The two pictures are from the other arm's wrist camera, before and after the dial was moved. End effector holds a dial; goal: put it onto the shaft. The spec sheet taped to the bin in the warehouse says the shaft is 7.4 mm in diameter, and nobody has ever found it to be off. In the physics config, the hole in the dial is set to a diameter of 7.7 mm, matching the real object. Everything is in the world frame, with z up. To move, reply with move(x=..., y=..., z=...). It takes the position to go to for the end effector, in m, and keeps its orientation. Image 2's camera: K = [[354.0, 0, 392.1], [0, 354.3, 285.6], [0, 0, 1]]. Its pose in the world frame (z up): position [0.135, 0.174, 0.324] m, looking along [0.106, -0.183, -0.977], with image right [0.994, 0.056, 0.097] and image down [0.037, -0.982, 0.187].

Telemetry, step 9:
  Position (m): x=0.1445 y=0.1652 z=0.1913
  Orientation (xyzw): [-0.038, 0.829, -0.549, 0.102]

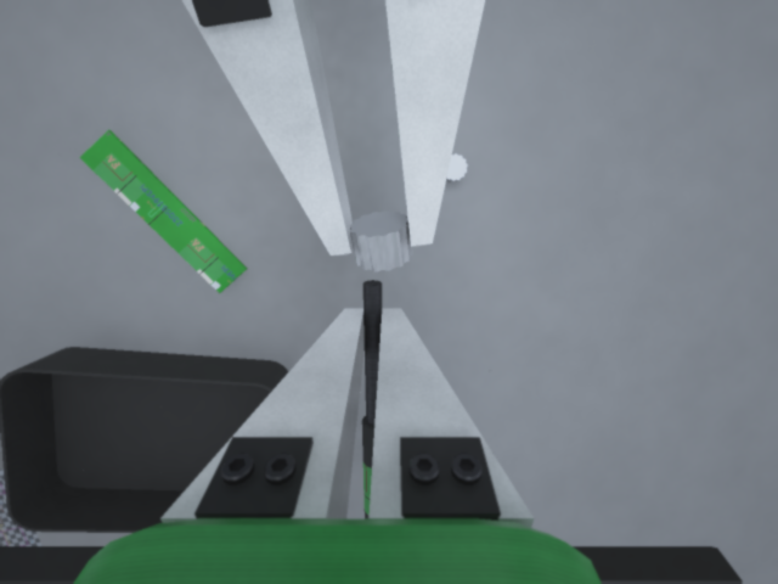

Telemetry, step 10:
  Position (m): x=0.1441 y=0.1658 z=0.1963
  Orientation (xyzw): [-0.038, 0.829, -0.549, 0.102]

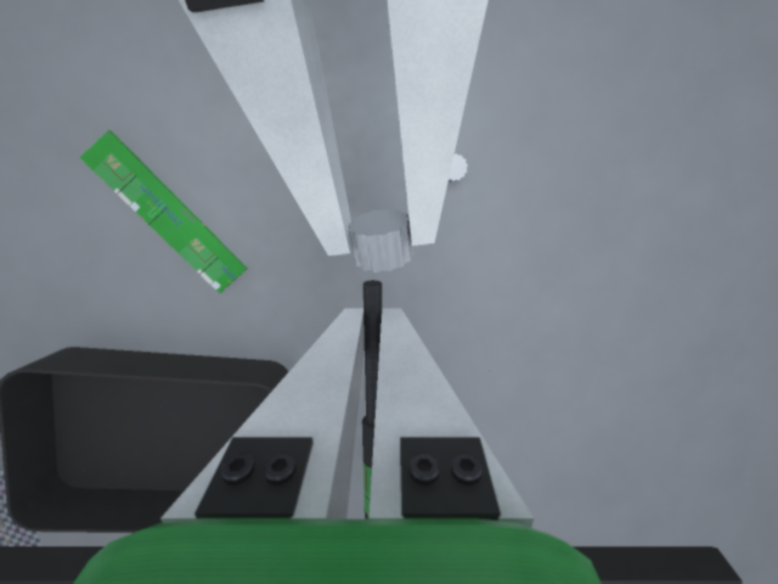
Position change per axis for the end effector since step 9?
x=-0.0004 y=0.0006 z=0.0050
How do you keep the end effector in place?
move(x=0.1441, y=0.1658, z=0.1963)
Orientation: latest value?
[-0.038, 0.829, -0.549, 0.102]
